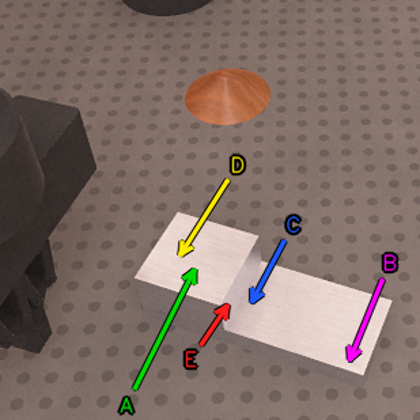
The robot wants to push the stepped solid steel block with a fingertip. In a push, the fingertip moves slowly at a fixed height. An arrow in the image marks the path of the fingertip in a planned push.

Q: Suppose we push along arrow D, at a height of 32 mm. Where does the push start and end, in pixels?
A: From (227, 180) to (180, 254)

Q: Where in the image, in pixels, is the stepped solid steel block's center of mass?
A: (241, 293)

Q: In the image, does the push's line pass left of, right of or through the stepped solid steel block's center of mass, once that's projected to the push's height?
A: Left of it

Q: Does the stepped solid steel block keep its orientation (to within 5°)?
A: No
